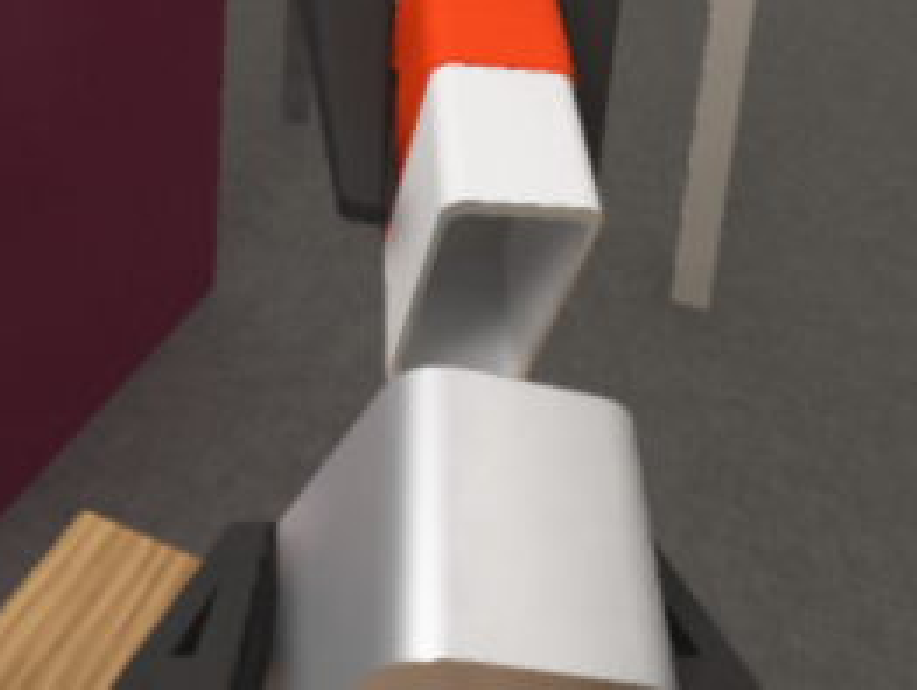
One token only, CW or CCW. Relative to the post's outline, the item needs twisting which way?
CCW
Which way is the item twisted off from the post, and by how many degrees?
Clockwise, 12°
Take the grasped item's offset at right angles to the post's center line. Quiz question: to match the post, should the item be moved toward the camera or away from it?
Away from it
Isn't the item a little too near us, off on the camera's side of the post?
Yes
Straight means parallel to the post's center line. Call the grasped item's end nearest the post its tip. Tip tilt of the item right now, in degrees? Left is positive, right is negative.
-4°
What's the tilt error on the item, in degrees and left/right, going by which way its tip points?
4° right
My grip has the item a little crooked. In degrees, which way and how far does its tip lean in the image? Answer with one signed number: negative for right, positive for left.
-4°
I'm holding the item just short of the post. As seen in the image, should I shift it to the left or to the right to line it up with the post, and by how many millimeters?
To the right, 8.3 mm
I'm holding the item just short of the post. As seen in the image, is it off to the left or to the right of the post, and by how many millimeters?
To the left, 8.3 mm
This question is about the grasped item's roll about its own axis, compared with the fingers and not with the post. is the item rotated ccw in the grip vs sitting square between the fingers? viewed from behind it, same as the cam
no
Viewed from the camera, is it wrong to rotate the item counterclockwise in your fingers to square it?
No
